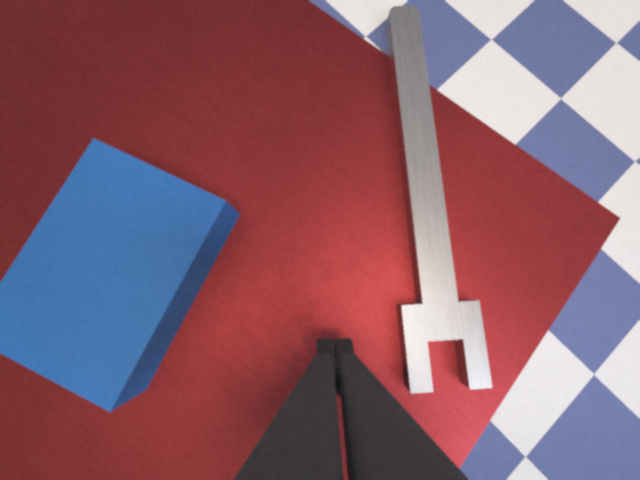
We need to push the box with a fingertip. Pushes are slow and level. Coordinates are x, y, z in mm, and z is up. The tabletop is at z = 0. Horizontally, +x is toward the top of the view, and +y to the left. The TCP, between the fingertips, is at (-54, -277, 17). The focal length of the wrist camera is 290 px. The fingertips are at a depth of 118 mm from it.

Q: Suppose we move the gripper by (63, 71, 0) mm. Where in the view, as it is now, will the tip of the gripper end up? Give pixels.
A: (172, 198)

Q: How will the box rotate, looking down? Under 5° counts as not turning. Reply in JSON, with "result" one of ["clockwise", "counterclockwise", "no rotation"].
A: {"result": "counterclockwise"}

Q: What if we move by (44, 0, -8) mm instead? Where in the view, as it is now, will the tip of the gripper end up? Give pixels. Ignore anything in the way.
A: (332, 245)
